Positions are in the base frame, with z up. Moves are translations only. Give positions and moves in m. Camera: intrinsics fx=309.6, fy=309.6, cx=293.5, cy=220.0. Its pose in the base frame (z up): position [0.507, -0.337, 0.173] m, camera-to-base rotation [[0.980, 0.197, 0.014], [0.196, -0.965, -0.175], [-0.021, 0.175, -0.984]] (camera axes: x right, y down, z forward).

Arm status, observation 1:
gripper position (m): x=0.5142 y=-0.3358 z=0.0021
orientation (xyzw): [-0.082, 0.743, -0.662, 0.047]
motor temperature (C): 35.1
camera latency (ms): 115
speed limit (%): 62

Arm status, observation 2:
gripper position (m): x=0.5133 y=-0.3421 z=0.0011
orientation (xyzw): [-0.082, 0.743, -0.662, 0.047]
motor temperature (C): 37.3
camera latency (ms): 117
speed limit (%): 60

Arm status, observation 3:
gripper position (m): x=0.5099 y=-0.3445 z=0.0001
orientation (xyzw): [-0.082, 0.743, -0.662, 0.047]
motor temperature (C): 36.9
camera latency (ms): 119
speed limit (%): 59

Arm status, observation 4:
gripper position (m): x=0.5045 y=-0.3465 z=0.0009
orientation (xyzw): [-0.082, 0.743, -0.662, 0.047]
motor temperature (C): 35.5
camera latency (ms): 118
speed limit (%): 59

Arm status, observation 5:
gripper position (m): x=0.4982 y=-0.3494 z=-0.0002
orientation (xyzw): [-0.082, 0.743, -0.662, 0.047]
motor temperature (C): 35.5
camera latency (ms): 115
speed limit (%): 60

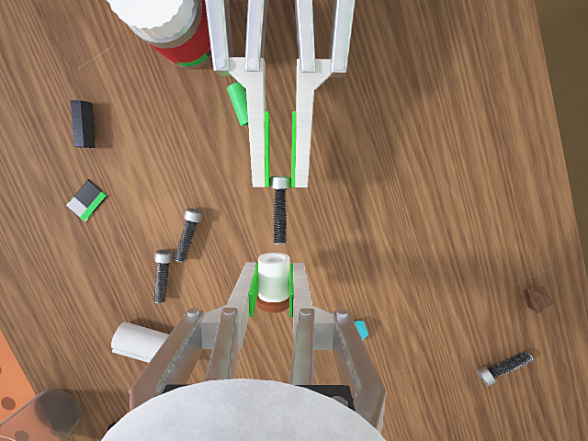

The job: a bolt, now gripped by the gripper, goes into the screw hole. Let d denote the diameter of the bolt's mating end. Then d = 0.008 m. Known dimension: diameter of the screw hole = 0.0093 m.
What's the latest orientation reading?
[-0.082, 0.743, -0.662, 0.047]

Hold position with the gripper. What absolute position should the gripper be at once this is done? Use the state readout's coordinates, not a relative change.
x=0.4982 y=-0.3494 z=-0.0002

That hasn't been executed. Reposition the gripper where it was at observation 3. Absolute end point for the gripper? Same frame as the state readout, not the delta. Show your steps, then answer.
Now at x=0.4982 y=-0.3494 z=-0.0002
Move by x=0.0117 y=0.0049 z=0.0003
x: 0.4982 + 0.0117 = 0.5099
y: -0.3494 + 0.0049 = -0.3445
z: -0.0002 + 0.0003 = 0.0001
Answer: x=0.5099 y=-0.3445 z=0.0001
